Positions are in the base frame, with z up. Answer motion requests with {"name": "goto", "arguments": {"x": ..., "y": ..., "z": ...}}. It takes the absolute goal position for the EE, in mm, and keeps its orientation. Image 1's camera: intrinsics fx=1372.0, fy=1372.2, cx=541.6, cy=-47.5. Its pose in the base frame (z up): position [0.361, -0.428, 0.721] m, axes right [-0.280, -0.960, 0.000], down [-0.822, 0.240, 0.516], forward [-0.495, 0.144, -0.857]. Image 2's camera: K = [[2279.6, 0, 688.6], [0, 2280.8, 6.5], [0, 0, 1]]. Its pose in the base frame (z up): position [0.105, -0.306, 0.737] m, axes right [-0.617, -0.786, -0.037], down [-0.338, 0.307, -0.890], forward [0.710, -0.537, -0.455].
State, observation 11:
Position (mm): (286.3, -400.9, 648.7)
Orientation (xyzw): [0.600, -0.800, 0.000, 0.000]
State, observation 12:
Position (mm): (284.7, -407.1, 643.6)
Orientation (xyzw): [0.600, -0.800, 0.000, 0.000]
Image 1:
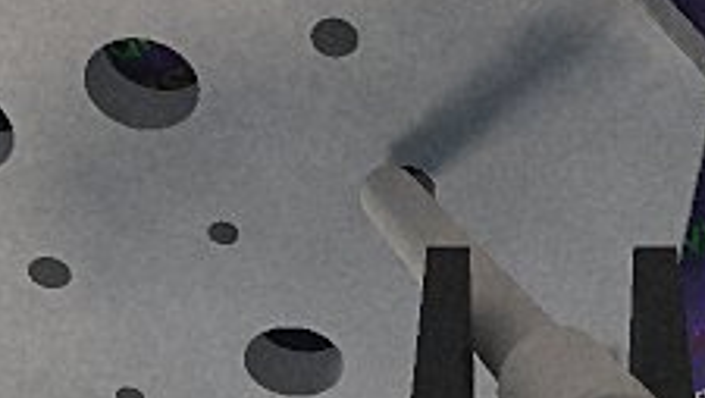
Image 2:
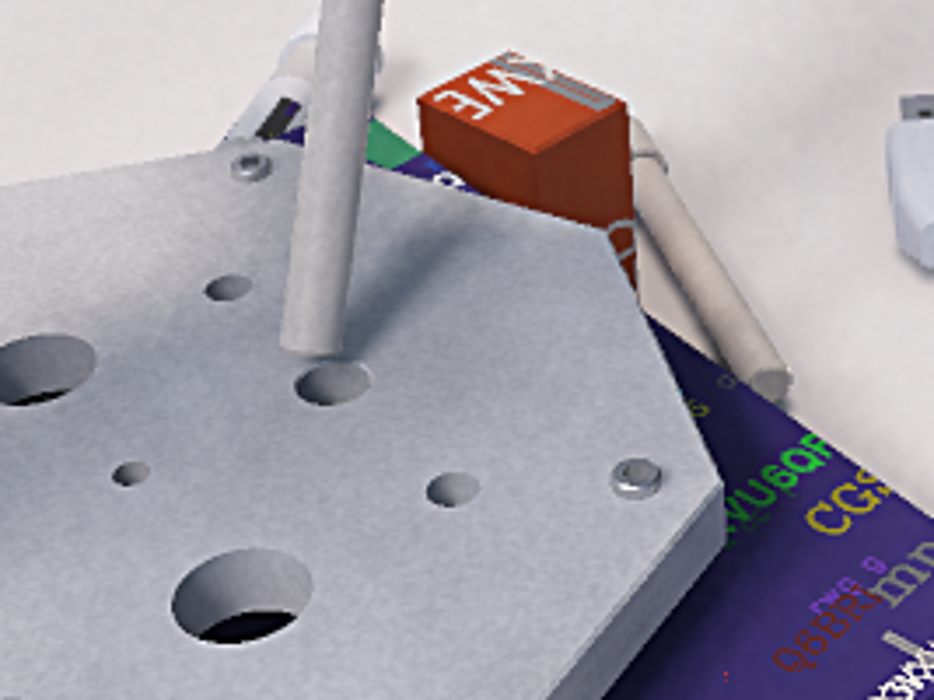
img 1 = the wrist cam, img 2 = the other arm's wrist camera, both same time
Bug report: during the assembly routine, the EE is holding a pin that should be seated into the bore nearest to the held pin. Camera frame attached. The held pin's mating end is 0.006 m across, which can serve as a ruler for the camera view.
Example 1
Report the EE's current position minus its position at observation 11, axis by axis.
(-1.6, -6.2, -5.1)

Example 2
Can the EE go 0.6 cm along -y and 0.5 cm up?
{"name": "goto", "arguments": {"x": 284.7, "y": -413.1, "z": 648.6}}

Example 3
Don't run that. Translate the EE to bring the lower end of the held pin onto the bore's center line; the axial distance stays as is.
{"name": "goto", "arguments": {"x": 282.2, "y": -408.0, "z": 643.6}}
